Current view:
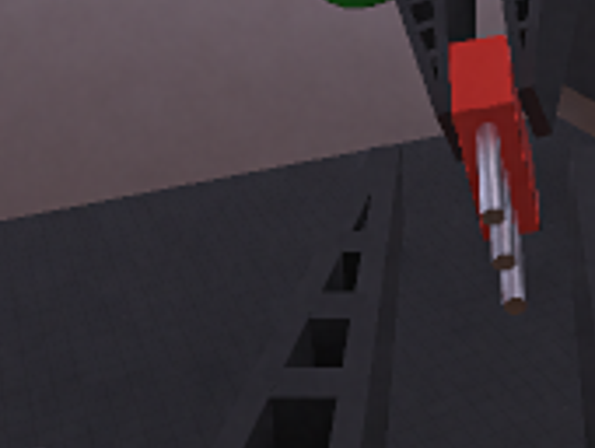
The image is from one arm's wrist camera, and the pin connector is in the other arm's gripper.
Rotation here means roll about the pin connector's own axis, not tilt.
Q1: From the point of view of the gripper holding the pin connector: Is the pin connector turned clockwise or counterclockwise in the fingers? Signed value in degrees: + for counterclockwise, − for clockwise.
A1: 8.7
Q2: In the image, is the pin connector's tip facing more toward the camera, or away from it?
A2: Toward
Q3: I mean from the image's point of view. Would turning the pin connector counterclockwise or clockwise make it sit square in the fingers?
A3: Counterclockwise
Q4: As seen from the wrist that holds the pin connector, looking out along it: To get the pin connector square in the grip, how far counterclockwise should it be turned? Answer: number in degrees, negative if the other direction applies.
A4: -8.7
